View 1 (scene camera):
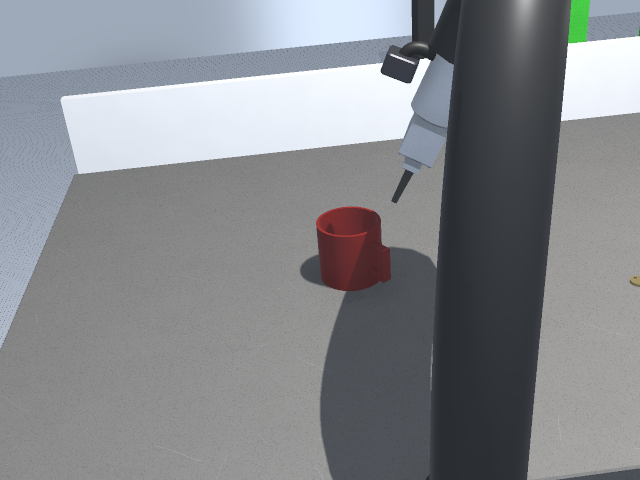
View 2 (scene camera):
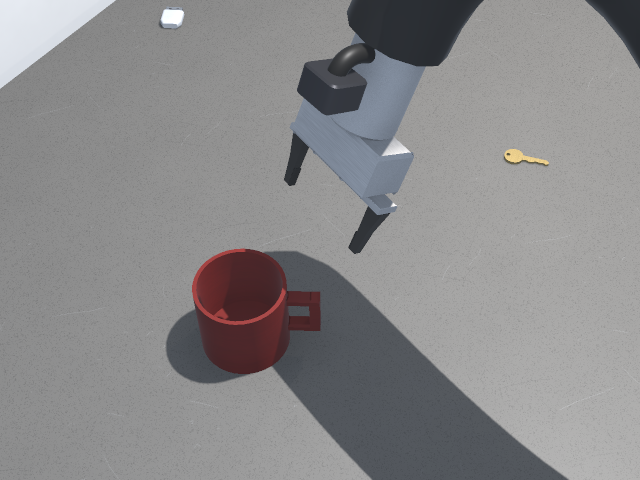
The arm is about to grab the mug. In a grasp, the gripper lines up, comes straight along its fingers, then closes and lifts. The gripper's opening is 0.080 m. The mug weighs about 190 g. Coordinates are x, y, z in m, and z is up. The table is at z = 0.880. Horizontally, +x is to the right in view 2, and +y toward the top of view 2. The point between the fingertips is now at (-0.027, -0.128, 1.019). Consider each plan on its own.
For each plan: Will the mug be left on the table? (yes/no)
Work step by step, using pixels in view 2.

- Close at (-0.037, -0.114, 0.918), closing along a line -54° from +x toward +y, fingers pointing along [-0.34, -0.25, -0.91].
Open fingertips: (285, 251) and (337, 309)
Their height above the table: 0.038 m
Way in: clear.
Between the pads: nothing. They close 0.010 m to the side of it.
Answer: yes

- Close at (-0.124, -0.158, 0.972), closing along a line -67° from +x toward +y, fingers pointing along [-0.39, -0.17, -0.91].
Open fingertips: (187, 247) and (218, 320)
Their height above the table: 0.092 m
Way in: clear.
Between the pads: nothing. They close 0.016 m short of it.
Answer: yes

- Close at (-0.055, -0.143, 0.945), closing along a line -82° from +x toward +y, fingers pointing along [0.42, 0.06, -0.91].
Open fingertips: (282, 251) and (294, 326)
Their height above the table: 0.065 m
Way in: clear.
The fingers overlap it by 0.014 m from their tips.
They meet a corner or a slope.
That's too steep for friction to hold.
Answer: yes
